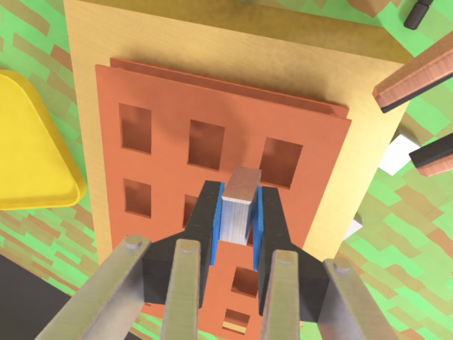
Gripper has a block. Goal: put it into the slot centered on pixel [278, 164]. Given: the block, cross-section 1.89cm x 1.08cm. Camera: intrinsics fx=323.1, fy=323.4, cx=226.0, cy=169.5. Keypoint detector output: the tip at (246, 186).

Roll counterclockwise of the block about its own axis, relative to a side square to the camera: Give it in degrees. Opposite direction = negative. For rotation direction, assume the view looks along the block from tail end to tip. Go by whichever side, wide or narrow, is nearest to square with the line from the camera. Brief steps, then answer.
Across its tip, its midline runs from (236, 184) to (257, 188)
Square to the camera, that would run from (236, 182) to (256, 190)
So it's rolled about 12° counterclockwise
Answer: 12
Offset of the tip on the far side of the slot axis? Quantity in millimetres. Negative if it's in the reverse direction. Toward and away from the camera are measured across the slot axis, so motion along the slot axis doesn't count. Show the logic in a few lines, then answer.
Tip at (246, 186), slot at (278, 164)
Gap along the axis ≈ 8.6 mm
Pushed straight in, it lands at (250, 175)
Its miss has a component of 18.0 px away from the camera
Scale that way ≈ 1.88 px/mm
Offset = 18.0 / 1.88 = 9.6 mm
Answer: 9.6
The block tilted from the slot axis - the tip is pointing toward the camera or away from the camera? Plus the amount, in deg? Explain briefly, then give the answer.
If it were straight, the block would be seen about 36° from end-on
It's seen about 29° from end-on
Its tail end leans 36 - 29 = 7° toward the camera, so its tip points away from the camera
Answer: away, 7°
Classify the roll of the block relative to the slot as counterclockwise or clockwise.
counterclockwise
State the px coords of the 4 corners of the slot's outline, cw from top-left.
(266, 136), (303, 145), (289, 190), (255, 181)
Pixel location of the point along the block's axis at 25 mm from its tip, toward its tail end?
(235, 217)
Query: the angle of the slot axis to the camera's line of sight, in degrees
31°
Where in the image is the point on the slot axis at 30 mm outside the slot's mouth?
(270, 207)
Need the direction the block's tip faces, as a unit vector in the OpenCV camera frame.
[0.22, -0.41, 0.89]
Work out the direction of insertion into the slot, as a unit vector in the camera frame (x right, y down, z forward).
[0.23, -0.53, 0.82]
